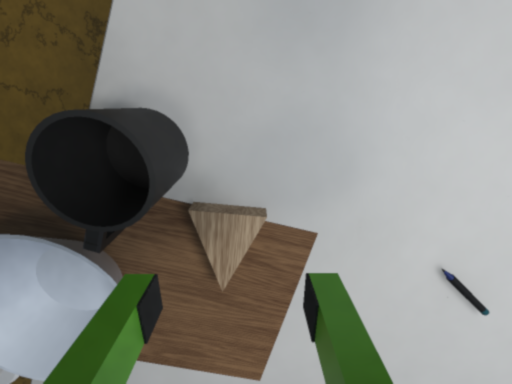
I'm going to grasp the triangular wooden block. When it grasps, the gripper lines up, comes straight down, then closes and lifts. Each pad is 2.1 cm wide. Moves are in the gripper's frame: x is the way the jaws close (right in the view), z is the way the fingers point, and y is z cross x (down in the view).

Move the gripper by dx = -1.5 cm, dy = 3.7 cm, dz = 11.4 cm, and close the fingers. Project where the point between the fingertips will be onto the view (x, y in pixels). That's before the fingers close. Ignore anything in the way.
(227, 237)

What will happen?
It's held firmly, and lifts cleanly.

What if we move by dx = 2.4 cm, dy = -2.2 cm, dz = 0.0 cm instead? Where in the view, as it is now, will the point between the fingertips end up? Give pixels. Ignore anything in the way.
(284, 251)

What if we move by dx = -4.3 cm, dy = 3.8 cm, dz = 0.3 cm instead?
(158, 342)

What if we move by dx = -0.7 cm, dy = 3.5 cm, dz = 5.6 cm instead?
(230, 274)

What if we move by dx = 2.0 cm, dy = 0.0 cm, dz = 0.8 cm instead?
(271, 279)

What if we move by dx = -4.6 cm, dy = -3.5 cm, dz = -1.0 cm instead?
(113, 239)

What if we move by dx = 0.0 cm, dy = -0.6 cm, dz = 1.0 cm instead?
(233, 266)

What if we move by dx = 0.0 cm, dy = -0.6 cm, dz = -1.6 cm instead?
(229, 307)

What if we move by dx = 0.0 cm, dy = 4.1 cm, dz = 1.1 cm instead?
(236, 332)
